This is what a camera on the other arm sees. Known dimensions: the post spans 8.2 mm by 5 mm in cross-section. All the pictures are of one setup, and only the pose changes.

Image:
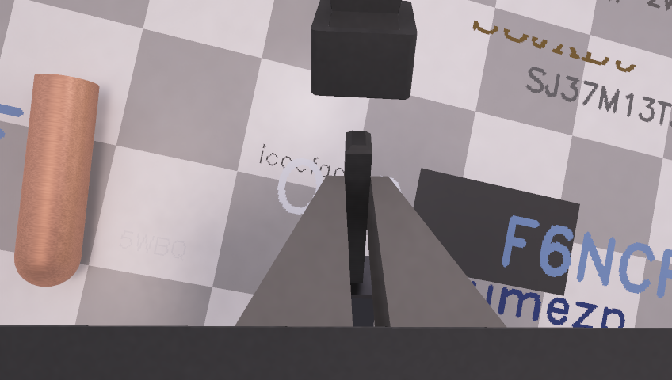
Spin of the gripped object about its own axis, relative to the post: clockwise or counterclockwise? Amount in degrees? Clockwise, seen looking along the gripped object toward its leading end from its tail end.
clockwise, 2°

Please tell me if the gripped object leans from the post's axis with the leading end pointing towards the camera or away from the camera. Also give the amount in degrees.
0°

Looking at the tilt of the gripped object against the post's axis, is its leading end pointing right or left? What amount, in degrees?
0°

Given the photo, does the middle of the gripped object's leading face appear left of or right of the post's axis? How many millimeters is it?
left, 0.1 mm

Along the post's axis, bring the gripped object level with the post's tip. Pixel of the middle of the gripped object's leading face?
(358, 129)

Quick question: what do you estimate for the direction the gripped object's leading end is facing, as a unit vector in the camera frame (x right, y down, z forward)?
[-0.02, 0.83, 0.56]

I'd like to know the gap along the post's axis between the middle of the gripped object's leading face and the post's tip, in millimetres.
11.2 mm

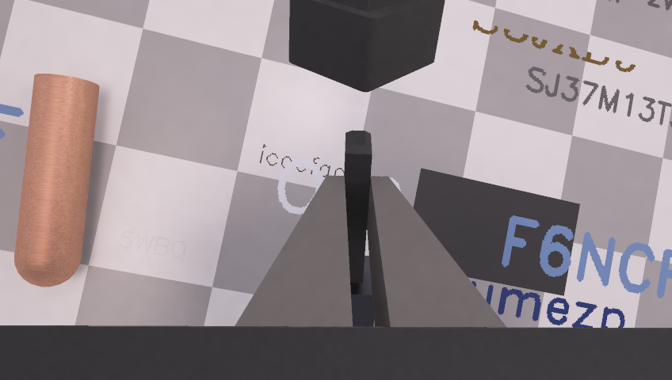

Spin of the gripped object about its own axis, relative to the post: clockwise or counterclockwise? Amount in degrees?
clockwise, 39°

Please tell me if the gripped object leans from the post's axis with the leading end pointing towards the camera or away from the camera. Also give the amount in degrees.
0°

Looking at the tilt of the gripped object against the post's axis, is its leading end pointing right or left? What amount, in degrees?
left, 2°

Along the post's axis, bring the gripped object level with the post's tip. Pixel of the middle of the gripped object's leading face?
(358, 145)

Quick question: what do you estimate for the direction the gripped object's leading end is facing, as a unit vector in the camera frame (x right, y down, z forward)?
[-0.07, 0.82, 0.56]

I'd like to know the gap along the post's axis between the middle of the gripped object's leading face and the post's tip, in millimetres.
16.1 mm

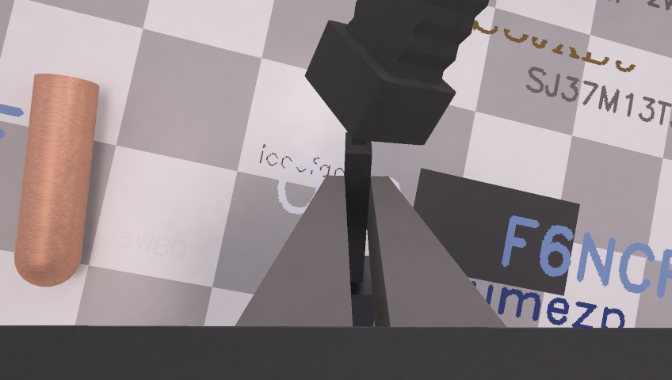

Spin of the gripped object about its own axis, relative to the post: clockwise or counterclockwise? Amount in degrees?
counterclockwise, 31°

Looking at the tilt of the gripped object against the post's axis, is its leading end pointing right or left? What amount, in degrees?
left, 22°

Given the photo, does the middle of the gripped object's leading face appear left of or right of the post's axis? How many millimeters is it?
right, 0.6 mm

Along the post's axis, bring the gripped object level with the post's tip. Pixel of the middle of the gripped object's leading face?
(361, 141)

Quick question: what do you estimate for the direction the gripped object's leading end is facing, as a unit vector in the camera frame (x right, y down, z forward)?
[-0.40, 0.75, 0.53]

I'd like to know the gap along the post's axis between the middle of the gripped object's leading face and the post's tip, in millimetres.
6.5 mm

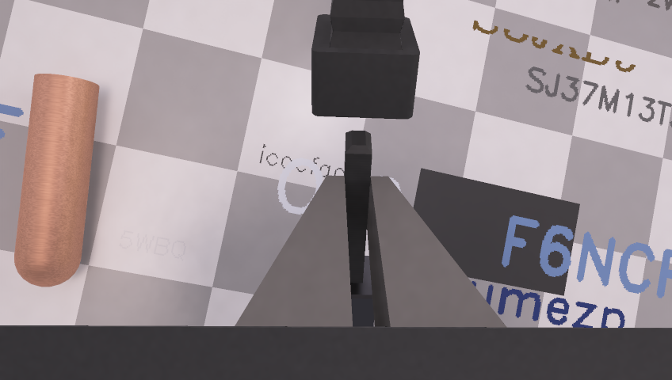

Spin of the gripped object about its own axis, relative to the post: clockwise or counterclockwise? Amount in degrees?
0°

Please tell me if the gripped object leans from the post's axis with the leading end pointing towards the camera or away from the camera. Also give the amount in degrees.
0°

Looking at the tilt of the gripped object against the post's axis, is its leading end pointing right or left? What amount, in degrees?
0°

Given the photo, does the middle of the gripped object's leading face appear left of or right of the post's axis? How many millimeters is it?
0.0 mm

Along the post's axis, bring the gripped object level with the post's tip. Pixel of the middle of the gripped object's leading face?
(358, 137)

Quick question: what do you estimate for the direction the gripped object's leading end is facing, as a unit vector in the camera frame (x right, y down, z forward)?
[-0.02, 0.83, 0.56]

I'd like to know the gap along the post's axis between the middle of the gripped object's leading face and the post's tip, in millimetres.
9.1 mm

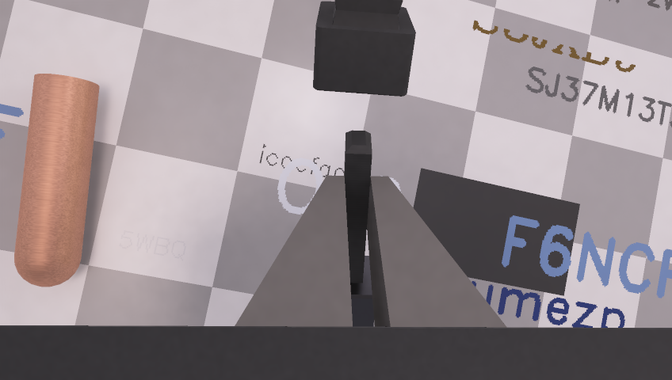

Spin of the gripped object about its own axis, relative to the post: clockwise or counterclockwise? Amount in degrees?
0°

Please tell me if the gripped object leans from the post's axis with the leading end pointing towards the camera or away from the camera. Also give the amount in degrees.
towards, 3°

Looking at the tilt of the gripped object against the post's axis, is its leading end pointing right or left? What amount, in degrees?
left, 2°

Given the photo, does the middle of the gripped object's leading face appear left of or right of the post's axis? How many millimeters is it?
left, 0.6 mm

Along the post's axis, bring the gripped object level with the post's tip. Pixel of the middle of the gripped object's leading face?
(356, 118)

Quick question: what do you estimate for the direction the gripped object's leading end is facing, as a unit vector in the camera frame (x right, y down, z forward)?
[-0.07, 0.85, 0.52]

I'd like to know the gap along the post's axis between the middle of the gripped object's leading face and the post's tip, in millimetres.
9.4 mm

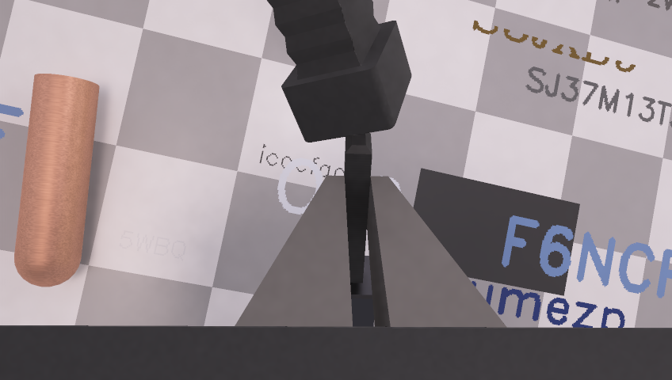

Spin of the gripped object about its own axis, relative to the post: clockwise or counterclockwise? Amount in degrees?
clockwise, 15°

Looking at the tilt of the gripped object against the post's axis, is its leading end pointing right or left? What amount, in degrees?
right, 21°

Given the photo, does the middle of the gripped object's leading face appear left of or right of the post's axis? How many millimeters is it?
0.0 mm

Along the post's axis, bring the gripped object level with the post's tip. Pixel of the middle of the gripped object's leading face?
(359, 137)

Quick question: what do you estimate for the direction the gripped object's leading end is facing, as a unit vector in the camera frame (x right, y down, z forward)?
[0.33, 0.78, 0.53]

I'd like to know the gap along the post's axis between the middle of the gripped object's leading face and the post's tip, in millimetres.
6.2 mm

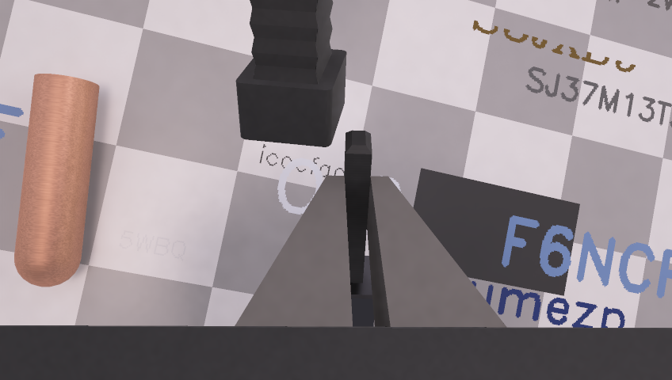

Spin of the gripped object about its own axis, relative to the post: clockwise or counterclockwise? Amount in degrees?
clockwise, 7°

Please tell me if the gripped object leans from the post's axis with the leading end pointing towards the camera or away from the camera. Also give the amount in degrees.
0°

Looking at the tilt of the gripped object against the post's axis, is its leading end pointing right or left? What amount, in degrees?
0°

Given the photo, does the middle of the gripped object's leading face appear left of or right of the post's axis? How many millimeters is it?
left, 12.2 mm

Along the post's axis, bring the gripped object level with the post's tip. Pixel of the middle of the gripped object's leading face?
(296, 125)

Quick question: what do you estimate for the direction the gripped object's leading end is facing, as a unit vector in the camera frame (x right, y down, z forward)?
[-0.02, 0.83, 0.56]

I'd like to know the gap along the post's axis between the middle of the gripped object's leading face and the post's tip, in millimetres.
1.2 mm

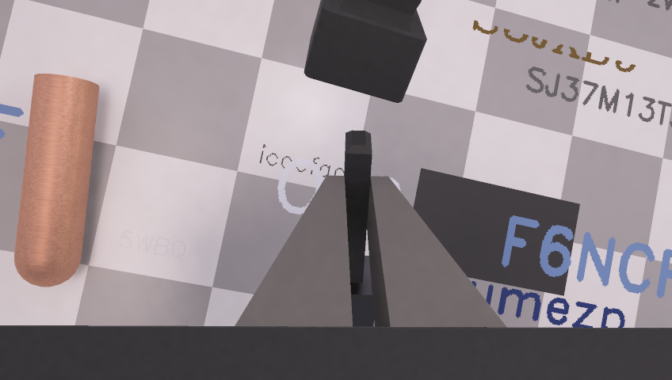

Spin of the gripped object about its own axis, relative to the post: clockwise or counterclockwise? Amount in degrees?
0°

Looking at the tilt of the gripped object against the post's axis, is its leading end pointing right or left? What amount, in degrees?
left, 15°

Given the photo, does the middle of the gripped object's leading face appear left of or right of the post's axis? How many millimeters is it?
left, 1.7 mm

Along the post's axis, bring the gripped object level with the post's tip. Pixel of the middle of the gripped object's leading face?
(350, 135)

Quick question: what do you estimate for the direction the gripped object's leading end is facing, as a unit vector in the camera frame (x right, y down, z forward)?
[-0.28, 0.79, 0.55]

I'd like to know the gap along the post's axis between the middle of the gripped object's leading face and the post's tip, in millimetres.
13.6 mm
